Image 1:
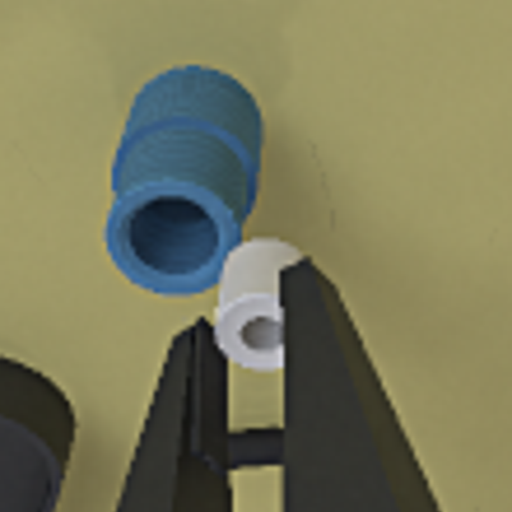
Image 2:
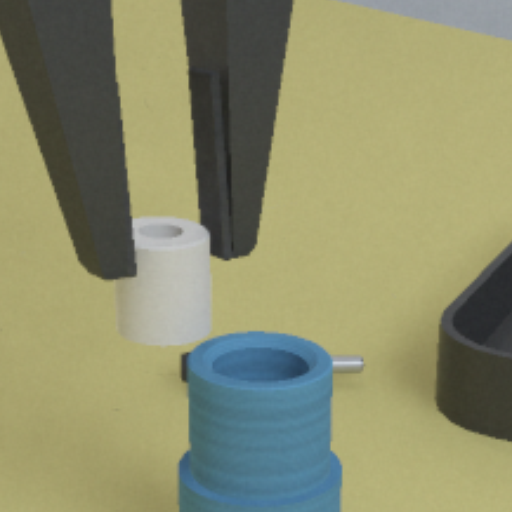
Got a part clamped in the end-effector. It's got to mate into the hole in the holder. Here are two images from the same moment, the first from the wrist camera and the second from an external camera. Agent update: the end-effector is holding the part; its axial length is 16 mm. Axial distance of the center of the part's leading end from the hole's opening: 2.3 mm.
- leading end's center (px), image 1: x=266, y=276
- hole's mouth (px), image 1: x=172, y=241
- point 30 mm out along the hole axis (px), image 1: x=150, y=349
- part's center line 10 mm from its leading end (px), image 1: x=264, y=311
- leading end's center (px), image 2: x=164, y=327
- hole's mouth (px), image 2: x=260, y=358
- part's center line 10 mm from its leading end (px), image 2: x=162, y=269
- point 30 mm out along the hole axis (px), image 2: x=260, y=177
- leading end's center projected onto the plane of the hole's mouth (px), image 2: x=164, y=340
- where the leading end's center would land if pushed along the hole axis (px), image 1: x=267, y=269
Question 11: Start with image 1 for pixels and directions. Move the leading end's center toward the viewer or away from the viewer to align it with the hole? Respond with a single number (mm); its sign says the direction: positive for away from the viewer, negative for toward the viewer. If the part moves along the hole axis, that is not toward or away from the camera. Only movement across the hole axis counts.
-3.1
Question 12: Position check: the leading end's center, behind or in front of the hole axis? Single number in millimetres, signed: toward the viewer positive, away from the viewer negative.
-3.1
